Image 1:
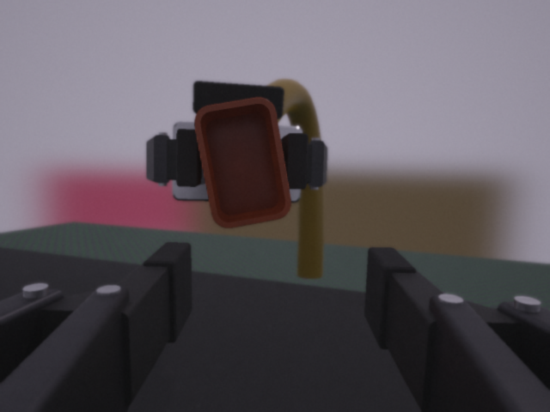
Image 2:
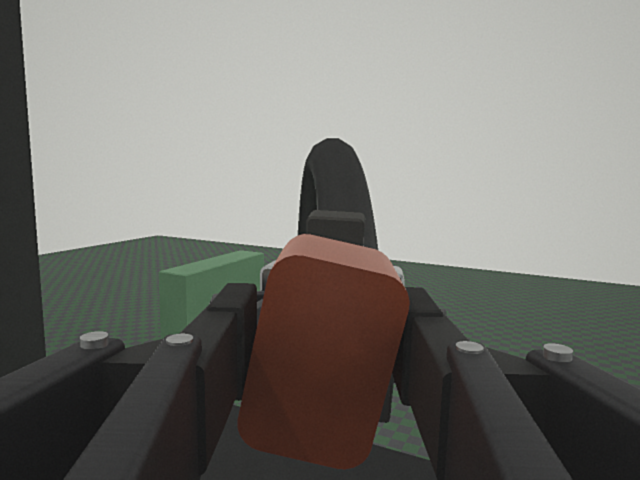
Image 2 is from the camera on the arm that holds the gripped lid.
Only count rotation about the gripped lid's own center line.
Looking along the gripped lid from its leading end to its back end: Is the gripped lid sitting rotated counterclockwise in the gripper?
Yes

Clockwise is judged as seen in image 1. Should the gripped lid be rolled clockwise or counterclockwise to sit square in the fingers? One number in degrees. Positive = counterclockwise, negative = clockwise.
-11.6

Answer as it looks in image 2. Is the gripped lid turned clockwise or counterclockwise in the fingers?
Clockwise

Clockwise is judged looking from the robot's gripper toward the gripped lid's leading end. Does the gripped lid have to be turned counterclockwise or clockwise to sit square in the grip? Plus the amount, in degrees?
Counterclockwise, 11.6°
